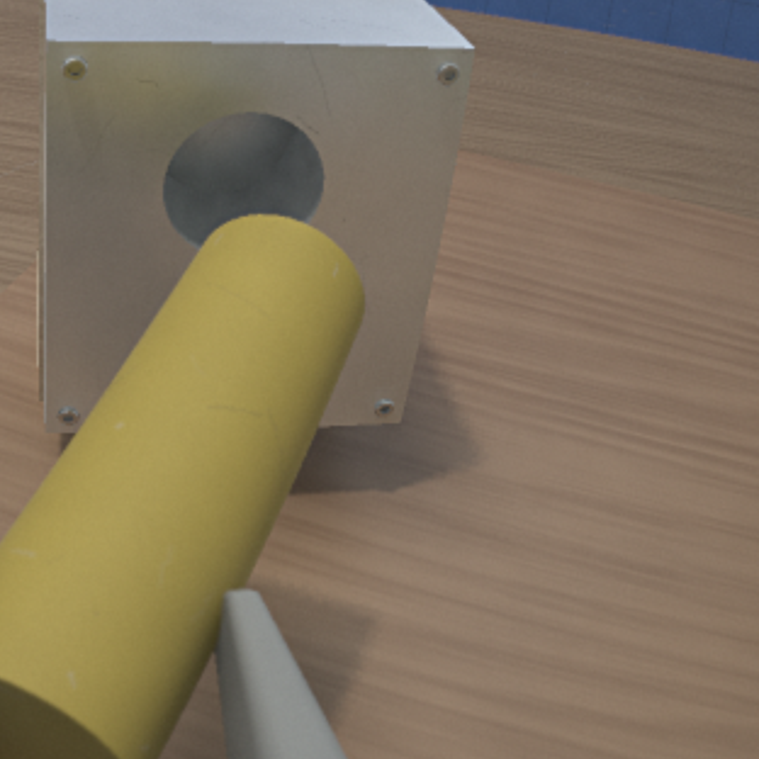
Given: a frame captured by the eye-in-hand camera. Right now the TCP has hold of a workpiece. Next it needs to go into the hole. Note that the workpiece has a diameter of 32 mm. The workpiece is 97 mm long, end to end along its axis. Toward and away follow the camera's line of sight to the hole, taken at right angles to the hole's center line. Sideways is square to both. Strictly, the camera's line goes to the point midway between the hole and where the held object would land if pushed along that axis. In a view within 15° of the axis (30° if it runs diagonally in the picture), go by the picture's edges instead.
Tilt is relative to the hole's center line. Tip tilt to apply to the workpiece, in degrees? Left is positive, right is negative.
+29°

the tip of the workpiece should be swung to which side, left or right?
left

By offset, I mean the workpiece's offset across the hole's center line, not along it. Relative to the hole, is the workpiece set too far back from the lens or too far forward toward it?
Too far back from the lens, 1.3 mm.

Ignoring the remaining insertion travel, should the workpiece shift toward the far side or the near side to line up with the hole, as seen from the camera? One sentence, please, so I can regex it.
It should shift toward the near side.

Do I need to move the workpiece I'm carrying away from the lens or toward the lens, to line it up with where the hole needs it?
I need to move it toward the lens.
